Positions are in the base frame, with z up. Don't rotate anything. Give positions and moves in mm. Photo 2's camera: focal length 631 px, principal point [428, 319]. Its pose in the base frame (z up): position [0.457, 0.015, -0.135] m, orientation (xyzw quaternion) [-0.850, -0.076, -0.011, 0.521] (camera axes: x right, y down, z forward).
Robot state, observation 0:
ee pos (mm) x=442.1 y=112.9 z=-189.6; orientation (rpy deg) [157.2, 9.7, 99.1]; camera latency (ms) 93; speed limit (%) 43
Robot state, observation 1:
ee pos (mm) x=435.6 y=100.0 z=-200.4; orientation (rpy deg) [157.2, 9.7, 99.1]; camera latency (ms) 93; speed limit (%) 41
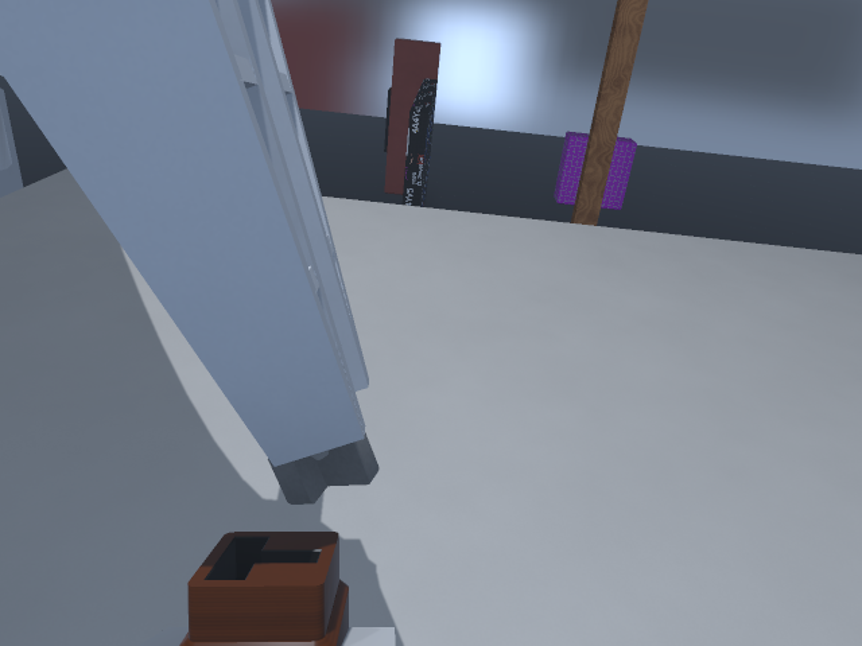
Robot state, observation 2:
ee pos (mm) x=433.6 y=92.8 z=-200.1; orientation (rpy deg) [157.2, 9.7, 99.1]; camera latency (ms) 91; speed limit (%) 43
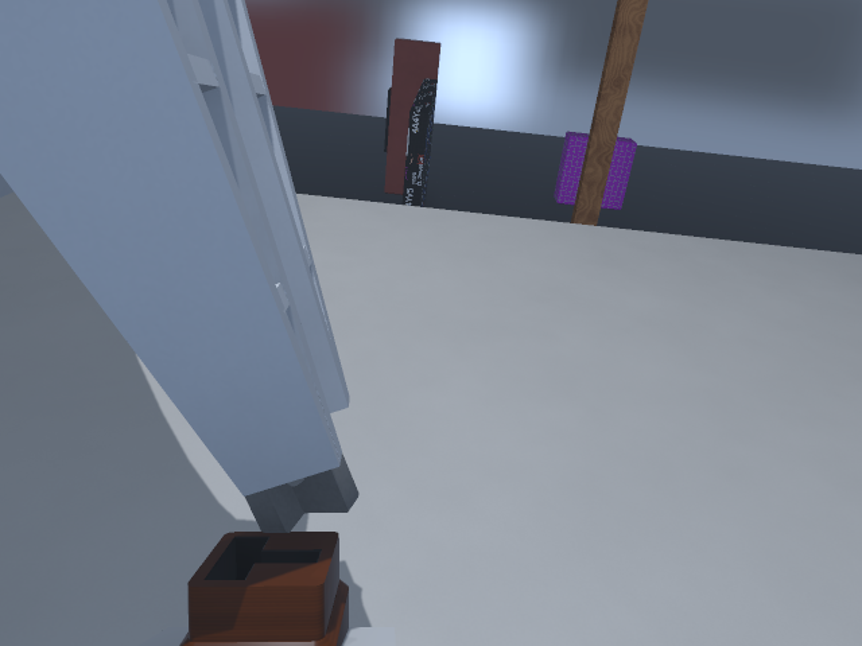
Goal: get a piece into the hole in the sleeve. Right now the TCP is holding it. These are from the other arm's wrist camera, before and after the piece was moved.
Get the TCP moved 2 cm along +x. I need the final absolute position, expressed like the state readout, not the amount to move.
x=453.6 y=92.8 z=-200.1

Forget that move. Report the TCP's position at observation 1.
x=435.6 y=100.0 z=-200.4

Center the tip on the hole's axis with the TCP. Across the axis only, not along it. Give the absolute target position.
x=429.0 y=82.1 z=-196.2
